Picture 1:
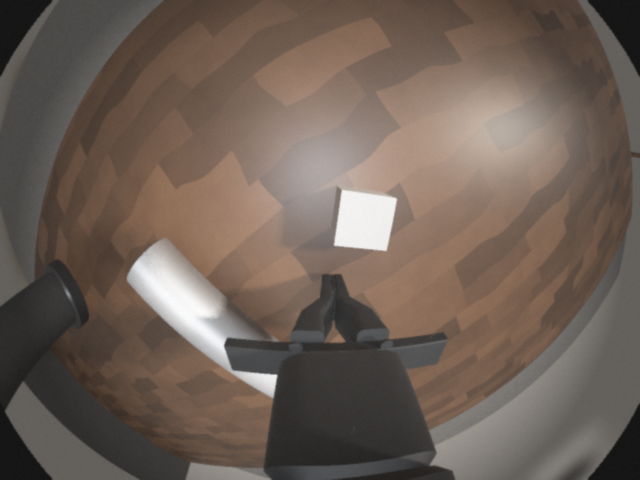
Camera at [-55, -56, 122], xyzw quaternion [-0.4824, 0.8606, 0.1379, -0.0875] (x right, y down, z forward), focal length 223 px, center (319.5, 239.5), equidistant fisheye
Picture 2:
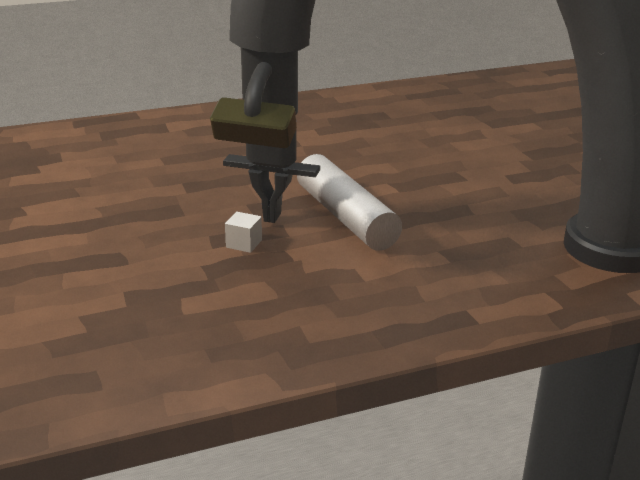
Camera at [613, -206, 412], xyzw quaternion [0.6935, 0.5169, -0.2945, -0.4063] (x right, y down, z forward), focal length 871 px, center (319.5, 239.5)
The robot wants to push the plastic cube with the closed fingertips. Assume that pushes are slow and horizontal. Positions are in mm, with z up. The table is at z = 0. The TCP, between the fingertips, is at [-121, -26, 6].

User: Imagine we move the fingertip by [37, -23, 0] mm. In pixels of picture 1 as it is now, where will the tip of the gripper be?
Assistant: [333, 219]

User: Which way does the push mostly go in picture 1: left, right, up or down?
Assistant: up

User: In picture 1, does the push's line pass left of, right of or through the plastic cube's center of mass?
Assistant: Left of it

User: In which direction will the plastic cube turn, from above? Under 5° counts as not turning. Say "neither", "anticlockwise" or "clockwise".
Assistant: clockwise

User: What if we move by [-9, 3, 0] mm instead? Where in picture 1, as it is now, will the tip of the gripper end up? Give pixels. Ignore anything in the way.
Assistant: [335, 301]
